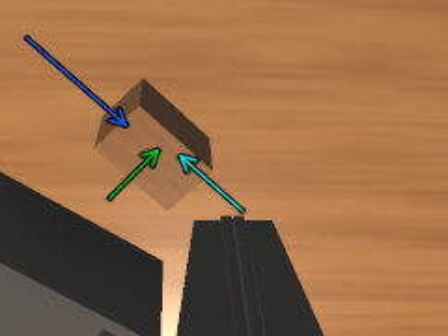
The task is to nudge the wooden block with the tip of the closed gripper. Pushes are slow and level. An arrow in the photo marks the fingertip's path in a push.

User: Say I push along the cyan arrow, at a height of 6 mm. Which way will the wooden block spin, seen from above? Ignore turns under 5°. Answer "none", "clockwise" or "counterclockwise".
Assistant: none
